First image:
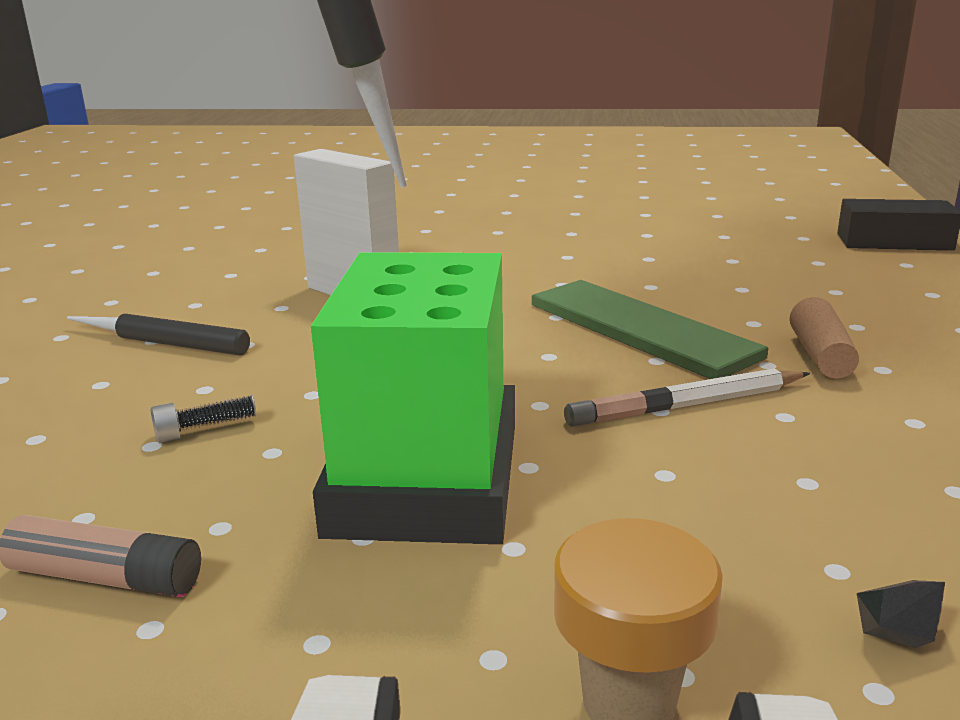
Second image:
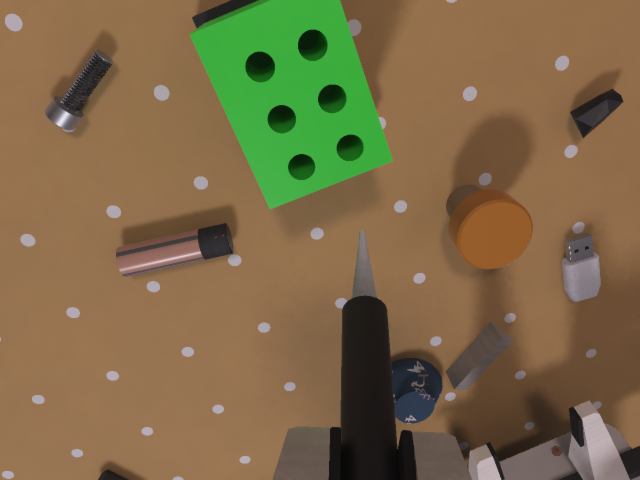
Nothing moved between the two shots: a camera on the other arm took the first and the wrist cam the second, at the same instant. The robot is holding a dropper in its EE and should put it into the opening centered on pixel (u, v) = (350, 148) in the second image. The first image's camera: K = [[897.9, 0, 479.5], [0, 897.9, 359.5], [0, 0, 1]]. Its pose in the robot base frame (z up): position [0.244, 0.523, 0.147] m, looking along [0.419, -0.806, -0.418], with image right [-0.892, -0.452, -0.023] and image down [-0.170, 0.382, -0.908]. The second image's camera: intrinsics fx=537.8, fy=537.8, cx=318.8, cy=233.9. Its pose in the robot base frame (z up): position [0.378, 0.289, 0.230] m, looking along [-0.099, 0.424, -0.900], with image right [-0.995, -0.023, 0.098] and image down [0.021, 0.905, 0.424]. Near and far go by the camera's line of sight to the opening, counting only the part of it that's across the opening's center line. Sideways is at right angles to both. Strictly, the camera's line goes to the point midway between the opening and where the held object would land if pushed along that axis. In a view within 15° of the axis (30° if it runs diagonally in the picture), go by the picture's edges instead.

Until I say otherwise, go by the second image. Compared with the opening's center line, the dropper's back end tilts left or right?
Left
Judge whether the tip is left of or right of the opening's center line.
Left
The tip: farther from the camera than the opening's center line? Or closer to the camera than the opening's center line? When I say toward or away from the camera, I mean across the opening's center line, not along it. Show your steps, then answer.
The second image: tip at [362, 231], opening at [350, 148]
The first image: tip at [403, 186], opening at [443, 313]
Let g be the gap along the axis, d the offset away from the second image's camera, and s the offset to the right in the second image
s ≈ -7.2 mm
In the second image it looks 21.6 mm out along the axis: 0.32 g + 0.95 d + 0.06 s = 21.6
In the first image it looks 29.2 mm out along the axis: 0.93 g - 0.37 d - 0.02 s = 29.2
Solving: g = 35.7 mm, d = 11.2 mm
Answer: Farther
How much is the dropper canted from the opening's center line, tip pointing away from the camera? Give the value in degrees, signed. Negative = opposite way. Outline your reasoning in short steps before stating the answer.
Tip at [362, 231]
50 mm back along its center line: [366, 384]
If it were straight, that would be at [406, 340]
The difference has a component of 30.1 px farther from the camera
At about 4.01 px/mm, that's 30.1 / 4.01 = 7.5 mm
Its back end leans asin(7.5 / 50) = 9° that way, so its tip points closer to the camera
Answer: -9
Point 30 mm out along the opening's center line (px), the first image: [438, 197]
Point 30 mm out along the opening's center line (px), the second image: [366, 178]
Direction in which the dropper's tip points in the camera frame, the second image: [0.04, -0.62, 0.78]
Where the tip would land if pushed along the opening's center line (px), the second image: [344, 186]
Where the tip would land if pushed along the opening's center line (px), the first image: [412, 330]
